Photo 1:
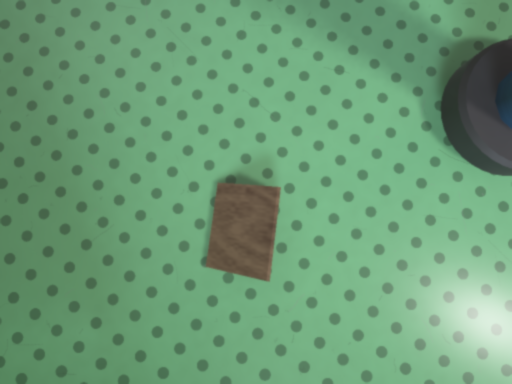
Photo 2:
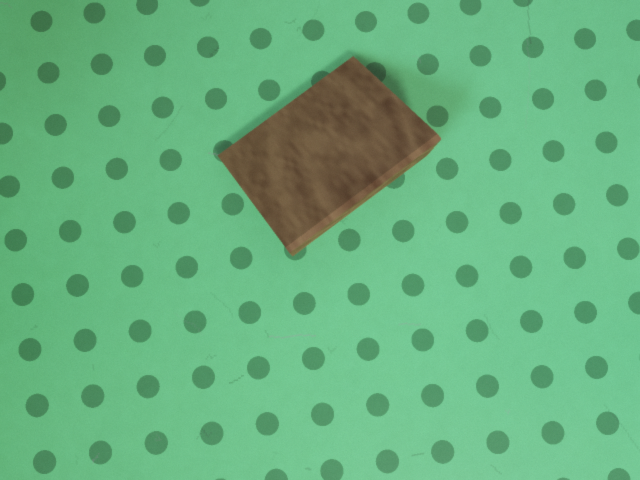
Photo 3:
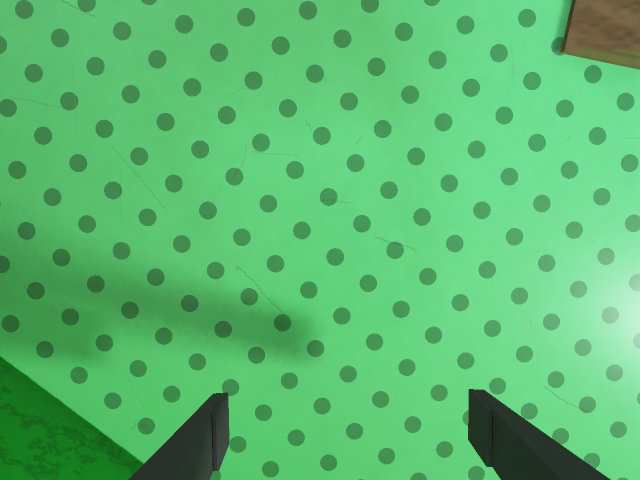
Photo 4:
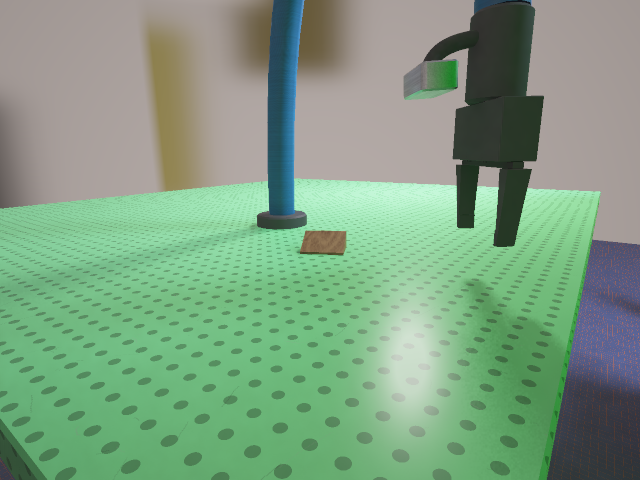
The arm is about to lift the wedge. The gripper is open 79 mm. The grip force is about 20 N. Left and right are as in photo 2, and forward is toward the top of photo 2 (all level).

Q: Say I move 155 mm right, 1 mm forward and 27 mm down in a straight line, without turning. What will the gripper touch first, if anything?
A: Nothing
